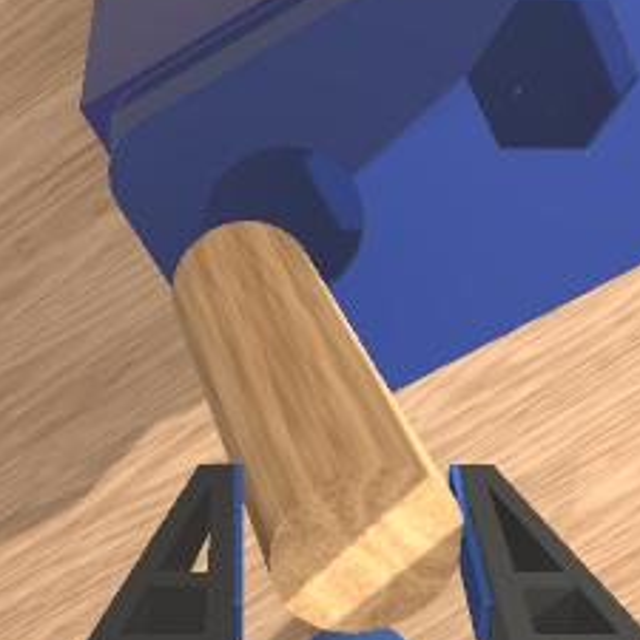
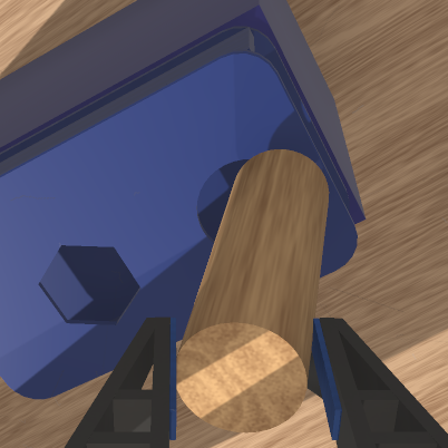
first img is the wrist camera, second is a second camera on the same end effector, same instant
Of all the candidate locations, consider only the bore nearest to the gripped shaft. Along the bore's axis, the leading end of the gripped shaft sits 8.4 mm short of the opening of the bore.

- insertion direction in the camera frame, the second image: [0.04, -0.54, 0.84]
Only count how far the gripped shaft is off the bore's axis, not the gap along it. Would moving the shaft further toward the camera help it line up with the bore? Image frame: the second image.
No
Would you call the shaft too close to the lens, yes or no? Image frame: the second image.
Yes
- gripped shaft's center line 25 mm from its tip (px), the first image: [273, 352]
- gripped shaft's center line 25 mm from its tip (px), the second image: [270, 239]
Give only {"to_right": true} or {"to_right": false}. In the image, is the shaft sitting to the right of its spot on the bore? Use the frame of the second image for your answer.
{"to_right": true}
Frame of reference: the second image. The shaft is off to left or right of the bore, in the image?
Right
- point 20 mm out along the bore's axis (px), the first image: [294, 271]
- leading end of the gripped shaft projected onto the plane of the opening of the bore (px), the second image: [279, 181]
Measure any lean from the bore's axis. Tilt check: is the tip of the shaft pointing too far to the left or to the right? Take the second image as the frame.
right
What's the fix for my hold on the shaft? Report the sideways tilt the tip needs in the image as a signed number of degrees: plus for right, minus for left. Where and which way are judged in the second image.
-7°
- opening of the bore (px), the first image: [283, 226]
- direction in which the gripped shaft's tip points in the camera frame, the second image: [0.17, -0.54, 0.83]
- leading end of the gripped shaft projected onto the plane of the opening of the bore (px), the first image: [240, 270]
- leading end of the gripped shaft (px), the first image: [243, 289]
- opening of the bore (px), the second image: [249, 209]
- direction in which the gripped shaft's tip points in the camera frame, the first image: [-0.20, -0.51, 0.84]
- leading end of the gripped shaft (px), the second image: [280, 194]
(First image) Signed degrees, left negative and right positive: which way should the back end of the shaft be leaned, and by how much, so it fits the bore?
-7°
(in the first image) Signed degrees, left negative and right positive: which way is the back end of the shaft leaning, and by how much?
+7°
